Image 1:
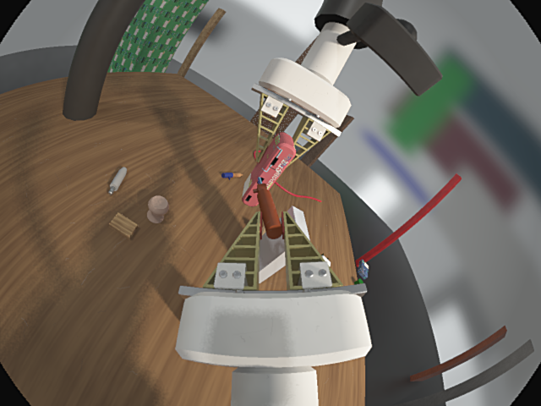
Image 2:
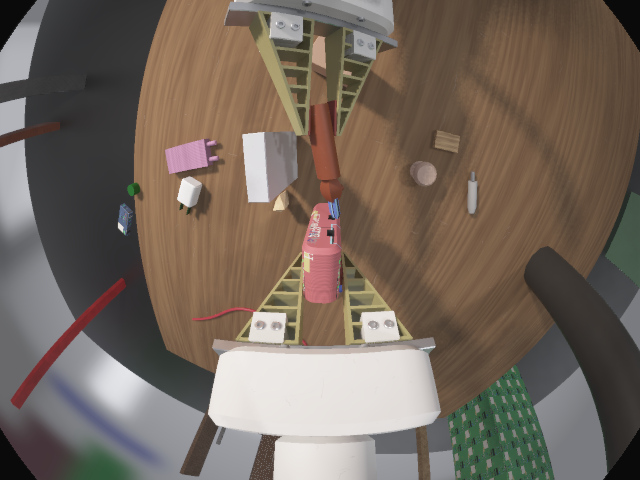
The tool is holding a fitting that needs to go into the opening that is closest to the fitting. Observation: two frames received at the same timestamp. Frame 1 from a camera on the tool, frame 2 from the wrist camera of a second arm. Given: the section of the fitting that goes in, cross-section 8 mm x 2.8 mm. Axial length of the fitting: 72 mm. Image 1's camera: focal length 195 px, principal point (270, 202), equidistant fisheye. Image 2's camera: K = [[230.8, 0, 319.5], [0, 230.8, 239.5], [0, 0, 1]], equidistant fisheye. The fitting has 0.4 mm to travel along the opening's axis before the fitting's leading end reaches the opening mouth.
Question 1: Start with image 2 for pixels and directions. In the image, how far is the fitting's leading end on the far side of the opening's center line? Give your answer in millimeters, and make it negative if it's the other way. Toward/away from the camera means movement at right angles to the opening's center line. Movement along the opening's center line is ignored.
-2
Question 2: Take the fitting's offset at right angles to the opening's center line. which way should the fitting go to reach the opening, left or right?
left
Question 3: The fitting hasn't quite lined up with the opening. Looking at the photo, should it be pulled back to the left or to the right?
It should be pulled back to the left.
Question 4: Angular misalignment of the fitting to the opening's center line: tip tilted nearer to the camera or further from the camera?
further
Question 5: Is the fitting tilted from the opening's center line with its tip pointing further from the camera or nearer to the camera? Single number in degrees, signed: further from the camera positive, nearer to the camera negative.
5
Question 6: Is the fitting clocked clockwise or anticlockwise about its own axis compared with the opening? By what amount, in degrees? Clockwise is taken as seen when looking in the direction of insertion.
Unclear from this view: probably between 26° anticlockwise and 62° anticlockwise. A closer look or another angle would help.
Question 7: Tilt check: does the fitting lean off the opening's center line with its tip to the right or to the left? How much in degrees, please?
right, 10°
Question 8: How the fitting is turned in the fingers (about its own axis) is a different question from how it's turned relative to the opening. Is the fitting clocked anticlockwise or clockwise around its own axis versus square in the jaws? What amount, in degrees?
Unclear from this view: probably between 12° clockwise and 24° anticlockwise. A closer look or another angle would help.
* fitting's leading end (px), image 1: (258, 178)
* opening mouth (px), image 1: (260, 181)
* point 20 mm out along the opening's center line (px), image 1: (259, 192)
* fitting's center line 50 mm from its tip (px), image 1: (268, 212)
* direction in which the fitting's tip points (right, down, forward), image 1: [-0.21, -0.65, 0.73]
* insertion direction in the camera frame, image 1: [-0.01, -0.65, 0.76]
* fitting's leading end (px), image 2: (335, 217)
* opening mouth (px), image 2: (331, 217)
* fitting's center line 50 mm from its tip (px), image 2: (322, 141)
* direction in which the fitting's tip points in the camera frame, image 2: [0.18, 0.86, 0.48]
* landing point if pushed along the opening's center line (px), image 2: (335, 218)
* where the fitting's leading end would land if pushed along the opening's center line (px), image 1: (258, 178)
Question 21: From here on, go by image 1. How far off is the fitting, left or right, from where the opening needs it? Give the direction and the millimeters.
2 mm left
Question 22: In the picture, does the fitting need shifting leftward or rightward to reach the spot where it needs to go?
It needs shifting rightward.
